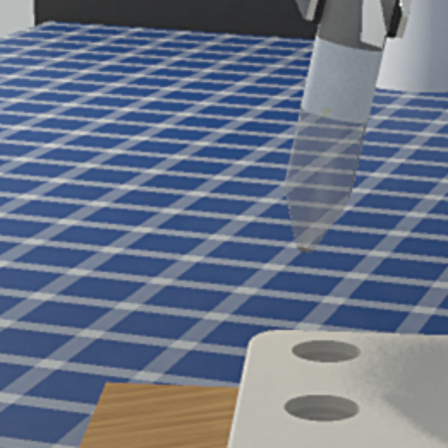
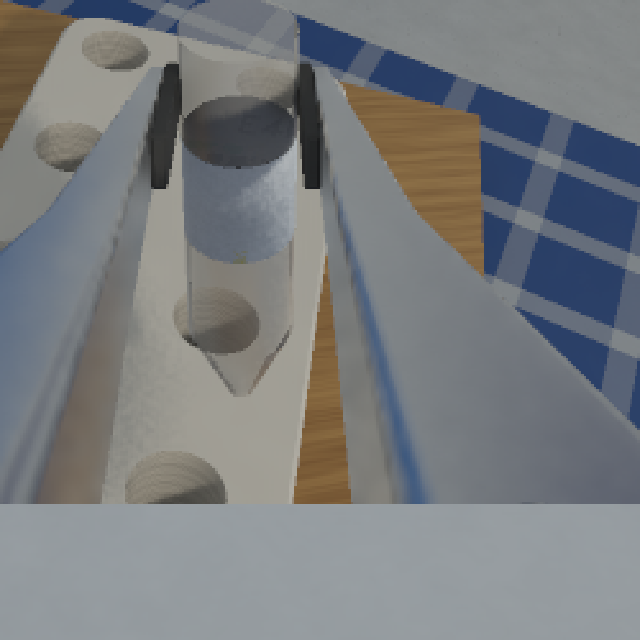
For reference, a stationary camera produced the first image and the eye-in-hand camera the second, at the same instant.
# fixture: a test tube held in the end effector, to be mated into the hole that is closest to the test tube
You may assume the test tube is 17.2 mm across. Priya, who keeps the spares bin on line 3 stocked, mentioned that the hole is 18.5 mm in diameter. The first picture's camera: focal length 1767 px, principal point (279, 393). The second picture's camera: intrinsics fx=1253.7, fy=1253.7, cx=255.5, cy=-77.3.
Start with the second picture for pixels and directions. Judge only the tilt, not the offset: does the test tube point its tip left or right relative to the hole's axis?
Right
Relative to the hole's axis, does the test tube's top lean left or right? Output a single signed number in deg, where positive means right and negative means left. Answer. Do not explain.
-10.5
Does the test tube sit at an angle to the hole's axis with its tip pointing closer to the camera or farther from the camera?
Farther
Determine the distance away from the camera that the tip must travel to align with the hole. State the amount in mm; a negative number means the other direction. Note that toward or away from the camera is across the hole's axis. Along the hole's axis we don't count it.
-1.9
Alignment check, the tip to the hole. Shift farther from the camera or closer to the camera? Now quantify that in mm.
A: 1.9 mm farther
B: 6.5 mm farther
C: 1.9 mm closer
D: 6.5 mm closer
C
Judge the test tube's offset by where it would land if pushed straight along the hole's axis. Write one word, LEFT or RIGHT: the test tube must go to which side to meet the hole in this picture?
LEFT
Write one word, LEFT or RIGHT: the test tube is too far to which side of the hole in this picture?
RIGHT
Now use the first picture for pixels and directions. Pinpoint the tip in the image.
(304, 249)
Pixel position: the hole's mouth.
(326, 351)
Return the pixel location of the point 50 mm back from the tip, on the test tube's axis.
(346, 60)
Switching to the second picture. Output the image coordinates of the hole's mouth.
(176, 494)
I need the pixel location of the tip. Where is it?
(241, 386)
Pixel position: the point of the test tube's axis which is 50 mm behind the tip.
(239, 153)
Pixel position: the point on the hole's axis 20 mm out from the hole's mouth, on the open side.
(194, 418)
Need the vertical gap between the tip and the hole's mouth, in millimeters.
28.2 mm
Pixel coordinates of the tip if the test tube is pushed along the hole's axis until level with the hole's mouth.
(212, 495)
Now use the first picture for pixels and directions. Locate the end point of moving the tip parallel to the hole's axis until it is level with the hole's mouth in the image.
(301, 352)
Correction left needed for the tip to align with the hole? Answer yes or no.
No
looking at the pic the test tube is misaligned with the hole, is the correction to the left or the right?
to the right
